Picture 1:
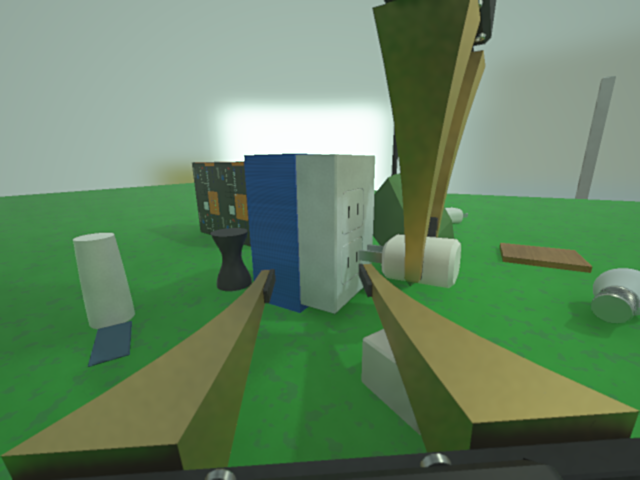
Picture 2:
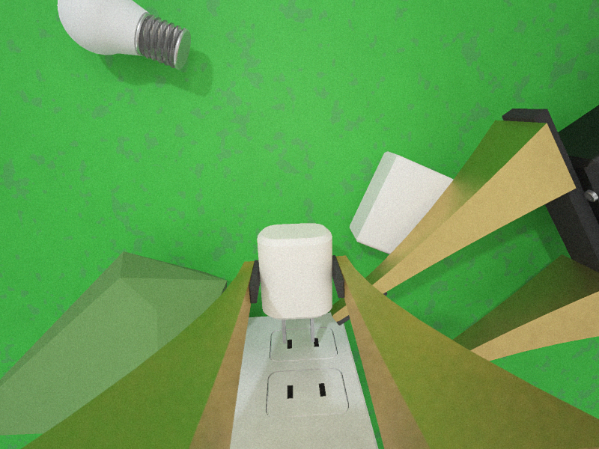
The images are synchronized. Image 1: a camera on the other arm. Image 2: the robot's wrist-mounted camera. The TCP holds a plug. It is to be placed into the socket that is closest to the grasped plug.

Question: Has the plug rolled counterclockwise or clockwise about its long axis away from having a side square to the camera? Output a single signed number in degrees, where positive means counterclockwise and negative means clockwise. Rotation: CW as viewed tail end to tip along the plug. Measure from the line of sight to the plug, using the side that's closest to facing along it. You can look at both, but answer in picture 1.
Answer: +18

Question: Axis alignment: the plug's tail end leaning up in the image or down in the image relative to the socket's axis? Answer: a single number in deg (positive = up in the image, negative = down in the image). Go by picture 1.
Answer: +2

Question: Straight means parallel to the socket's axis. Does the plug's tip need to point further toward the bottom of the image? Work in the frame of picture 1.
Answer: No

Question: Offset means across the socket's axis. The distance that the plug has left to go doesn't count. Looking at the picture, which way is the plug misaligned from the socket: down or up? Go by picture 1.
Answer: Up

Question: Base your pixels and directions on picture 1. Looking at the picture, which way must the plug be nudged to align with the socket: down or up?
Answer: Down
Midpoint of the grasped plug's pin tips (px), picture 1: [363, 252]
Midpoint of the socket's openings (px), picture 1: [352, 259]
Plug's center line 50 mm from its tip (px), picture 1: [451, 262]
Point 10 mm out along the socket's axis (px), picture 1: [367, 262]
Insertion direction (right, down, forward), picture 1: [-0.86, -0.12, 0.50]
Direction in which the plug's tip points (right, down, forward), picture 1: [-0.85, -0.09, 0.52]
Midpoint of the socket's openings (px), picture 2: [302, 343]
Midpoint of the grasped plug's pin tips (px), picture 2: [298, 338]
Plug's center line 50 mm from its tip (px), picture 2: [294, 236]
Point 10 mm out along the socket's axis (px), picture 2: [301, 324]
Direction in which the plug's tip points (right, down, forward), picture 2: [0.03, 0.94, 0.33]
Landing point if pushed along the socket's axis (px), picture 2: [299, 350]
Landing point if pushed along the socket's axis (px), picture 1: [354, 250]
